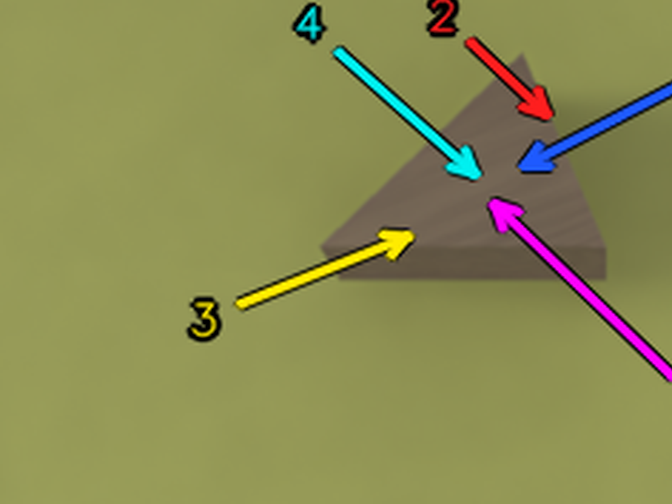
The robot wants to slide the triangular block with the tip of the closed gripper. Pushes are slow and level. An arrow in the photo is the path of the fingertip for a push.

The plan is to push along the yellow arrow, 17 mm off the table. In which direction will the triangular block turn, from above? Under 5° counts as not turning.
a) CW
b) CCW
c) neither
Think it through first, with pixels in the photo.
The push goes from [240, 304] to [408, 236].
In the photo, it goes mostly right.
The center of mass is at [487, 200]. Projected to the push's height, it's at [488, 204].
The push's line passes through the center of mass.
Pushing right, through the center of mass, slides it with almost no turn.
Answer: c
